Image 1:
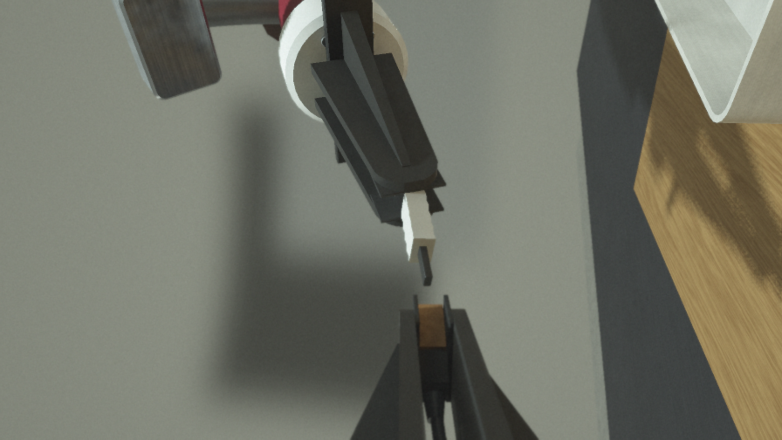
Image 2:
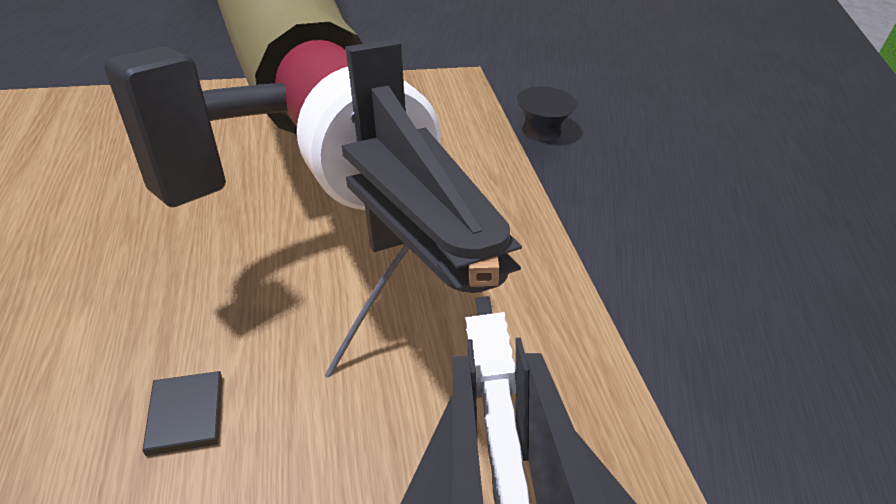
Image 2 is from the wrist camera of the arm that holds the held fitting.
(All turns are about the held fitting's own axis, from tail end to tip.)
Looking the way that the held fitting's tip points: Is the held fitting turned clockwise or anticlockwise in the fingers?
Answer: Anticlockwise
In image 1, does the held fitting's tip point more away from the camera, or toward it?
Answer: Toward
